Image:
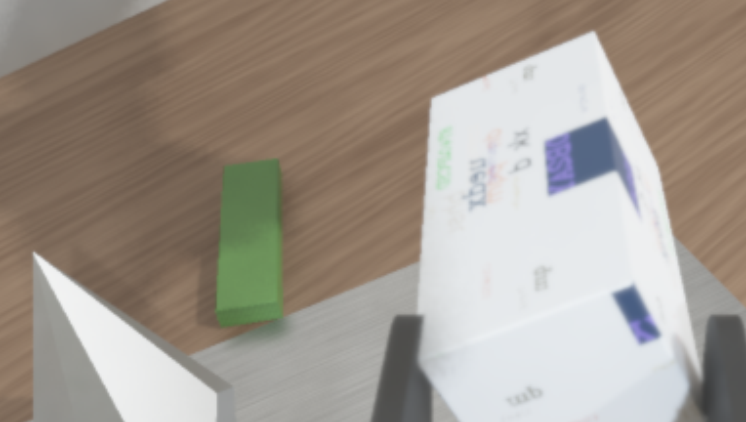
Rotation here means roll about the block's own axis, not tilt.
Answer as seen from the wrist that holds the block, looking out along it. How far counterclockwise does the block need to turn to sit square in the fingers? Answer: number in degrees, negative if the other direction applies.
-23

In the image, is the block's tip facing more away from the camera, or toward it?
Away
